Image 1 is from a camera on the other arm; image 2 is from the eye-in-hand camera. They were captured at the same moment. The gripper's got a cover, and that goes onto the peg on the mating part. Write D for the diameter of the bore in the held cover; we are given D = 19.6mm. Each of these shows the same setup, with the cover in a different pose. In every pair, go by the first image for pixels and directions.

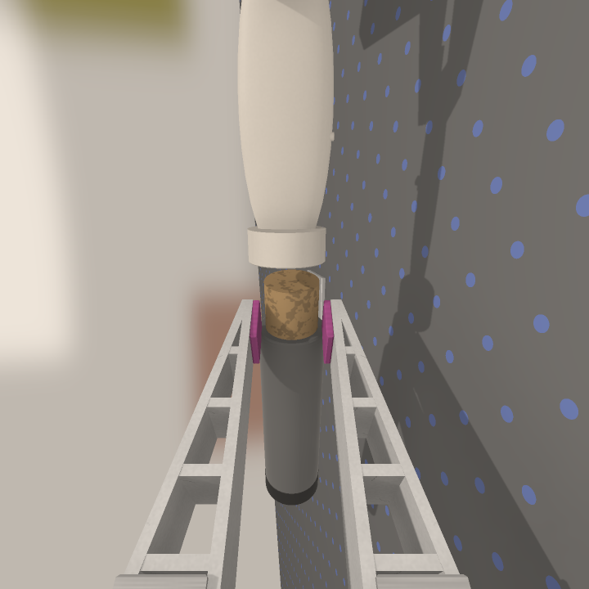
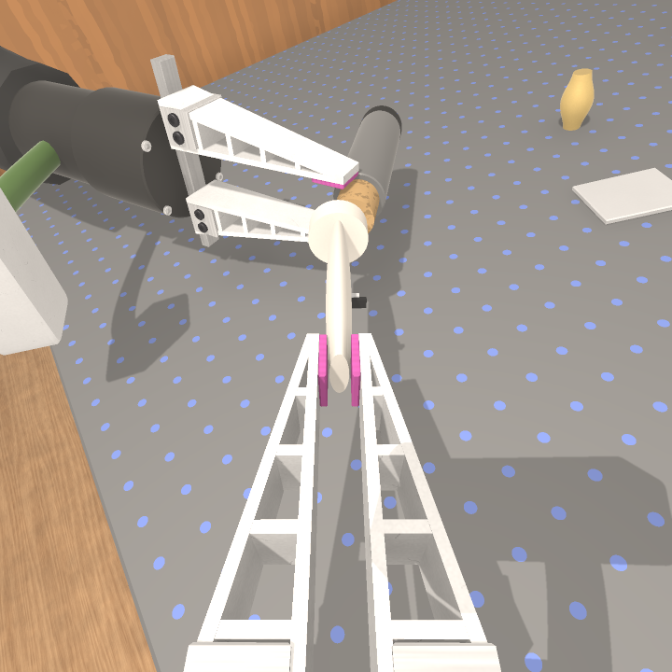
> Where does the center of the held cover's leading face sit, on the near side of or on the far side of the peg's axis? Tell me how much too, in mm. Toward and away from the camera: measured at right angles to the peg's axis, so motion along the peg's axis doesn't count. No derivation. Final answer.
near side, 4.8 mm
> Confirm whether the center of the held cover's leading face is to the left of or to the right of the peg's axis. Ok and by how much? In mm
left, 1.6 mm
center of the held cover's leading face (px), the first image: [287, 260]
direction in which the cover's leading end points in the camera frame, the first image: [0.00, 0.95, 0.30]

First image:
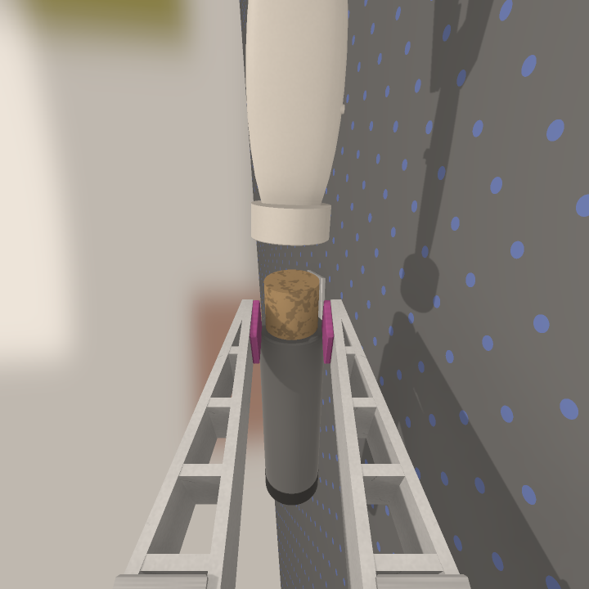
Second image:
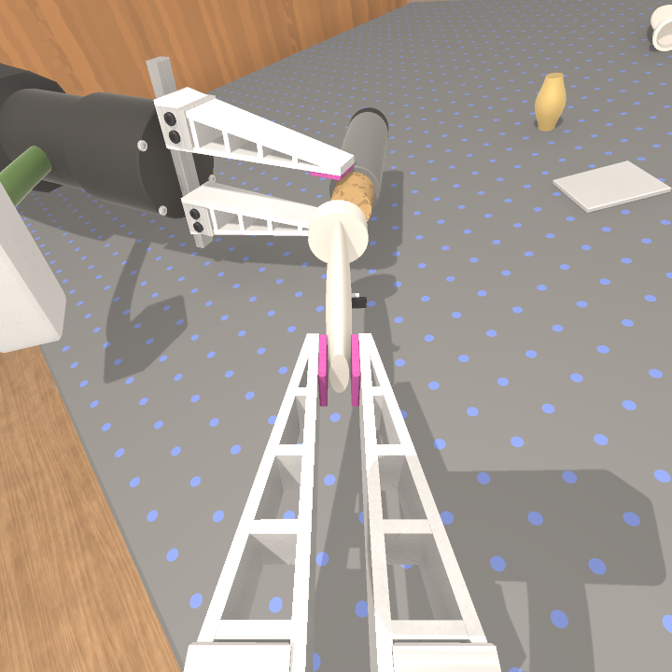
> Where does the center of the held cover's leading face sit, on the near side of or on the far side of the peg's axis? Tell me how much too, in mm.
near side, 3.4 mm
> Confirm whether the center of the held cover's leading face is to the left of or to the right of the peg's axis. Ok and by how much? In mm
left, 0.6 mm
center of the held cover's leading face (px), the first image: [290, 237]
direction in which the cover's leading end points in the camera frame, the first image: [-0.04, 0.93, 0.35]
